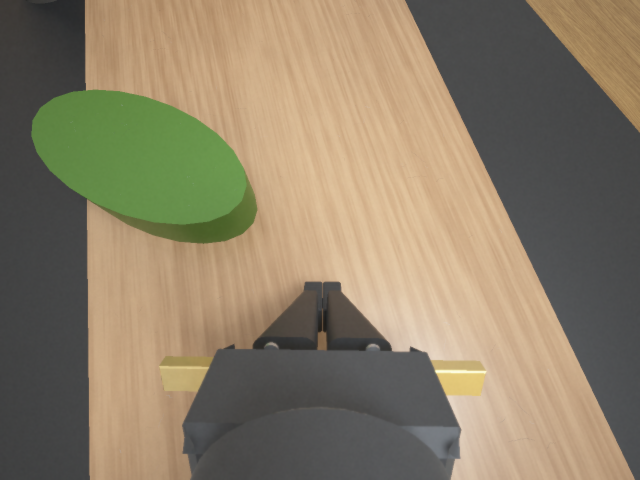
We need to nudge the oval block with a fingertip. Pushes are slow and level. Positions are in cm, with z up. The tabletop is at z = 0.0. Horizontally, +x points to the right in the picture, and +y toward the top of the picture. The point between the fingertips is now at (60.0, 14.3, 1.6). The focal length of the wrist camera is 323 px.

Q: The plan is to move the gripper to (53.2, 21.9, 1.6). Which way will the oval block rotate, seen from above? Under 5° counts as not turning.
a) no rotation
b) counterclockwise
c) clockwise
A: b

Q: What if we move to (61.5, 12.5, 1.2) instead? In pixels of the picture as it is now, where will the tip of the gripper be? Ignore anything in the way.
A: (351, 327)

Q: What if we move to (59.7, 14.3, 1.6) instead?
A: (316, 291)
